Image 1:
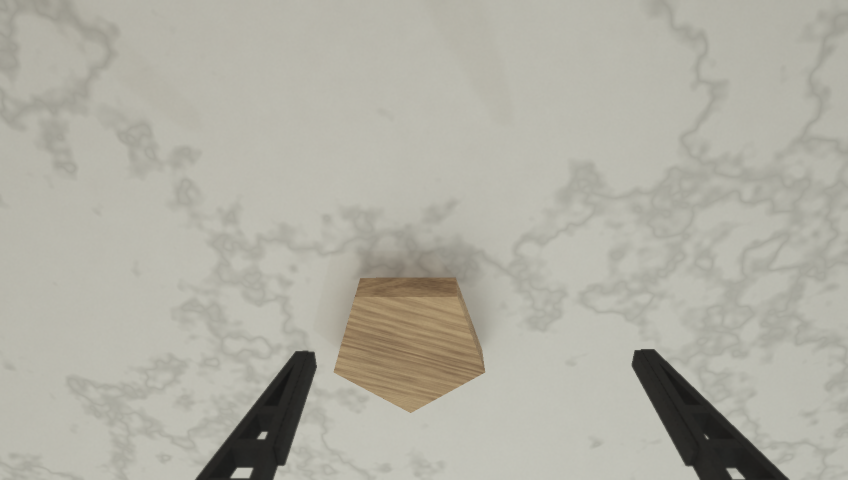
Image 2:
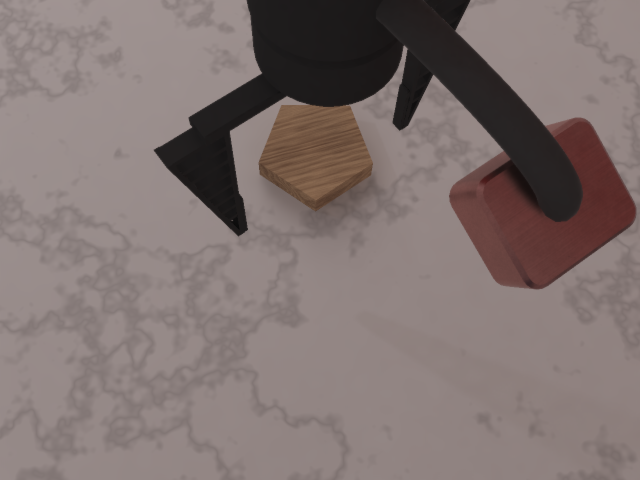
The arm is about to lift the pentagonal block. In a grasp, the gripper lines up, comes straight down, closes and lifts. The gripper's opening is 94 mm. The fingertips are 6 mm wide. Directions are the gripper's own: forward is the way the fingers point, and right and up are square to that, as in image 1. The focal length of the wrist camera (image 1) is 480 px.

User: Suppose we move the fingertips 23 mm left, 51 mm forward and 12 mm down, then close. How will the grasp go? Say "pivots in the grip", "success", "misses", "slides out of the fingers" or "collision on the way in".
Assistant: success
